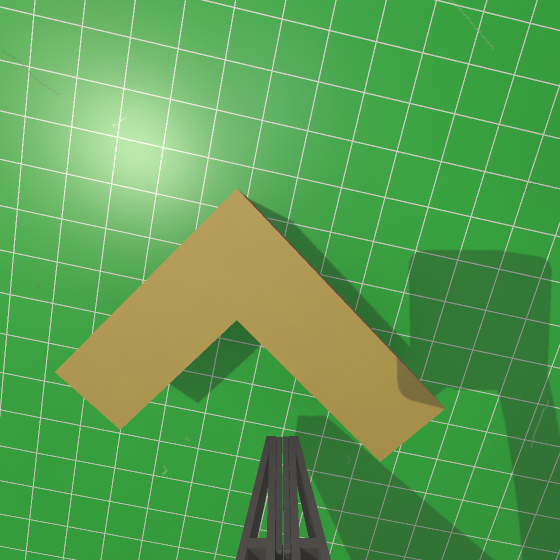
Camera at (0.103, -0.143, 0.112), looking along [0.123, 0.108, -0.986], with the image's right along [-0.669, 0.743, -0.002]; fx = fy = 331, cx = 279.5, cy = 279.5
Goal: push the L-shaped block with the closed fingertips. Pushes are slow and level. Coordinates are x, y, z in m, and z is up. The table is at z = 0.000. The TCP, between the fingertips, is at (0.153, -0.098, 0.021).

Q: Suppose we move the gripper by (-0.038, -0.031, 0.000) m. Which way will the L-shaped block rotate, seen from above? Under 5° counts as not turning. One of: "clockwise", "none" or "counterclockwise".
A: counterclockwise
